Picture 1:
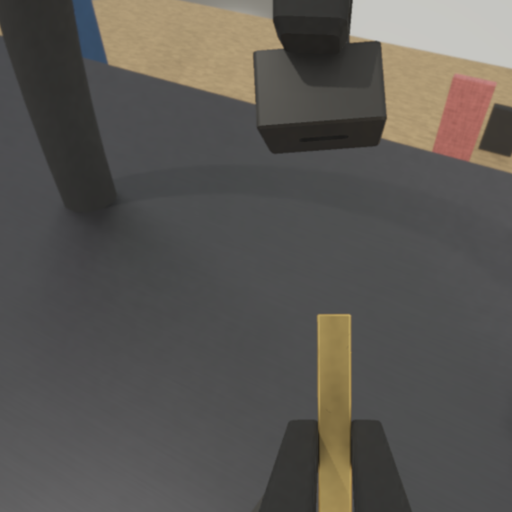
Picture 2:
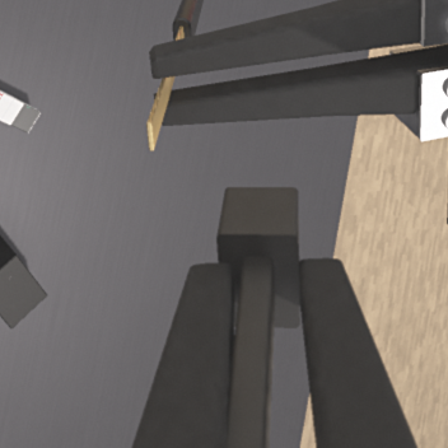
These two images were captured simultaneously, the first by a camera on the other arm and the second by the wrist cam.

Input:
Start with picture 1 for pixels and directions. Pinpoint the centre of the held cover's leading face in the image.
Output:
x=323, y=138
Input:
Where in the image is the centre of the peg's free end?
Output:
x=334, y=314
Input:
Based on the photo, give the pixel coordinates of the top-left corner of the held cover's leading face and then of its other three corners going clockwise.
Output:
x=255, y=128, x=388, y=118, x=379, y=146, x=270, y=154
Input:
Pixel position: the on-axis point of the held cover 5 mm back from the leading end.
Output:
x=320, y=99
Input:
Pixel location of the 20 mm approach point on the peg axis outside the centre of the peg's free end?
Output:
x=333, y=197
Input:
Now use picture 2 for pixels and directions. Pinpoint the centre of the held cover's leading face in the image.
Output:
x=263, y=230
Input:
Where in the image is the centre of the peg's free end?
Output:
x=150, y=137
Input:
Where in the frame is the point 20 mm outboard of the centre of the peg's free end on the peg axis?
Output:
x=127, y=207
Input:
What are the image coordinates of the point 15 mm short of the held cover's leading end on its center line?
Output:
x=256, y=325
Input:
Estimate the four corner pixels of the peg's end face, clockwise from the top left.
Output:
x=145, y=123, x=151, y=123, x=154, y=151, x=148, y=151
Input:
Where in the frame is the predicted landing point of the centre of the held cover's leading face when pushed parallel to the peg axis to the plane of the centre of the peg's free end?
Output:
x=259, y=137
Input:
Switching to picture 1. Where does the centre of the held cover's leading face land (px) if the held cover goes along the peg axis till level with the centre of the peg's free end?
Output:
x=324, y=343
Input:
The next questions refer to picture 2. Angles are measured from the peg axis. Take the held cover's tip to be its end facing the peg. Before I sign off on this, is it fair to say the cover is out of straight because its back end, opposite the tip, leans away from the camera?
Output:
Yes
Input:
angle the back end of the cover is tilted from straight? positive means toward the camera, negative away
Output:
-4°
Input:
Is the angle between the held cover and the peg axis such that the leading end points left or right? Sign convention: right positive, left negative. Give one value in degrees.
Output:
4
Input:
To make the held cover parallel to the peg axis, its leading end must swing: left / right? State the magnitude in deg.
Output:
4 degrees left
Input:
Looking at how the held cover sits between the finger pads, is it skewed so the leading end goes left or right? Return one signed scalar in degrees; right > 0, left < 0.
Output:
4
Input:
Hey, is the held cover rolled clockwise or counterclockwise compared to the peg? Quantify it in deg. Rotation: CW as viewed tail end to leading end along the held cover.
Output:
1 degree clockwise
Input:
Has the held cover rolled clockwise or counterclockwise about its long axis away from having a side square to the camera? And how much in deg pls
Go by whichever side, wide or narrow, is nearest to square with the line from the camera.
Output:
5 degrees counterclockwise
